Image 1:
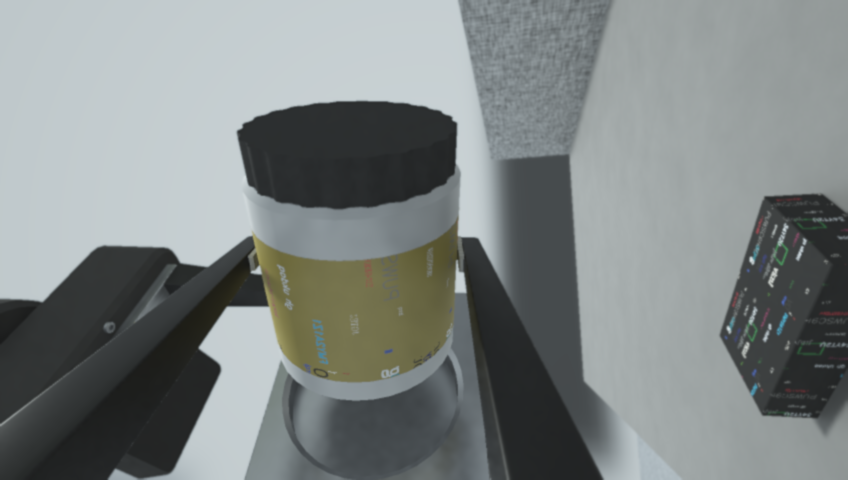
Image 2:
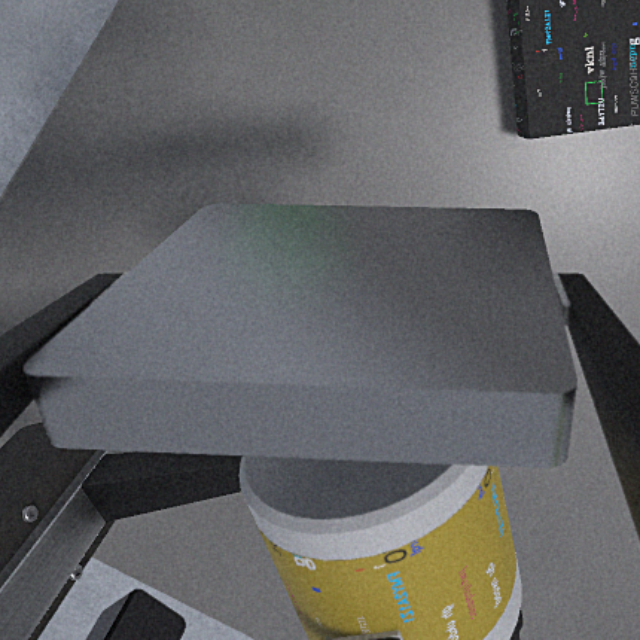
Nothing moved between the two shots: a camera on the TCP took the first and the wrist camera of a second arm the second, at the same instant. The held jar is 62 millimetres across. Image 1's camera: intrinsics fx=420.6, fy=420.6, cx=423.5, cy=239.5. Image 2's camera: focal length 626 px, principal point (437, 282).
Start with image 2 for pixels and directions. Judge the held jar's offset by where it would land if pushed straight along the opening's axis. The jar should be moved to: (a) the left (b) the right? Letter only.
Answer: a

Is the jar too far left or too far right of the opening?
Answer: right

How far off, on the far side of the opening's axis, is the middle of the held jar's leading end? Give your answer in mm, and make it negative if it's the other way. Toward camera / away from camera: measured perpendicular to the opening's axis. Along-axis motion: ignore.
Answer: -1.7

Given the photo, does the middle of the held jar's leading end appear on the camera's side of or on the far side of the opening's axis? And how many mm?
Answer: 1.7 mm to the camera's side

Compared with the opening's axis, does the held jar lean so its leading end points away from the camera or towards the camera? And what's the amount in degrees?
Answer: 2.5 degrees away

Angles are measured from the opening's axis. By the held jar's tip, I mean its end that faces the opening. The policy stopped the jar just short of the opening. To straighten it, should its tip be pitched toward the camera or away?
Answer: Its tip should be pitched toward the camera.

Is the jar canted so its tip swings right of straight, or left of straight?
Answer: Left

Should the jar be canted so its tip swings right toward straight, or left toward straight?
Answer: Right
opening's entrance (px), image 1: (374, 383)
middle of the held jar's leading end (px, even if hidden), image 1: (368, 334)
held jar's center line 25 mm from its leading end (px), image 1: (363, 278)
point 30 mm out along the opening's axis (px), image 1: (367, 338)
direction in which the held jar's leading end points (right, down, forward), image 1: [0.00, 0.86, 0.50]
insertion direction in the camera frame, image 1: [0.00, 0.75, 0.66]
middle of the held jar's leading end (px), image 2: (361, 425)
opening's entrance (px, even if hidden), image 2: (333, 336)
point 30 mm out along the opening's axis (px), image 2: (342, 438)
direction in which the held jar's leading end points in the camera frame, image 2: [-0.19, -0.88, -0.44]
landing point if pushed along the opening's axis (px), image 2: (355, 338)
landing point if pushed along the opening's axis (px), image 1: (373, 371)

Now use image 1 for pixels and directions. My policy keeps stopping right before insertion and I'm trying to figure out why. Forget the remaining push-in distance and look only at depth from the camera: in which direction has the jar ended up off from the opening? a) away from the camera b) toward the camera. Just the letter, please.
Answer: a

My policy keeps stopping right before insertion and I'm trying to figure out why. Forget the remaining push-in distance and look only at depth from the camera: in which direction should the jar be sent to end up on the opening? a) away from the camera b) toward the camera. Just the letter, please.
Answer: b
